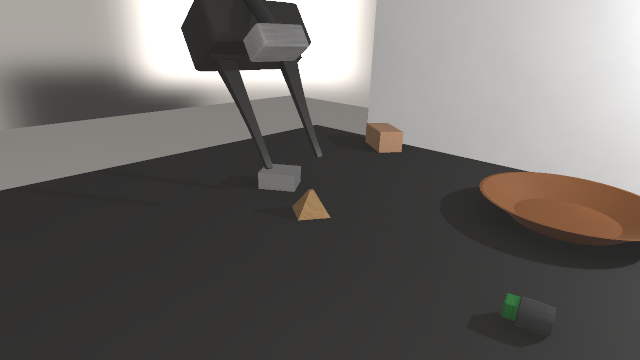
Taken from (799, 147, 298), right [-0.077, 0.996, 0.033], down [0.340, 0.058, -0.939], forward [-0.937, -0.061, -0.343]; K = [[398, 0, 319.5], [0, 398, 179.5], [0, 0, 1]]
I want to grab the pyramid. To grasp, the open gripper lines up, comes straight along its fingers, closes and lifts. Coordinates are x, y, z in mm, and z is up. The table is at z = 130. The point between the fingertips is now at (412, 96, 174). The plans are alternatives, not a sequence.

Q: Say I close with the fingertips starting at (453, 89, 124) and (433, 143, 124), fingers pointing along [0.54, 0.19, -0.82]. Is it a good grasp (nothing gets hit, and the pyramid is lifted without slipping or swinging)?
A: No.

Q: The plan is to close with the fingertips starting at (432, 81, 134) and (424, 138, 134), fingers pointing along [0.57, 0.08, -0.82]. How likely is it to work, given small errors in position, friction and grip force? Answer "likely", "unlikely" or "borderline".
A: borderline

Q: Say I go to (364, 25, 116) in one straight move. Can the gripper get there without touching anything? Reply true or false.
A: false
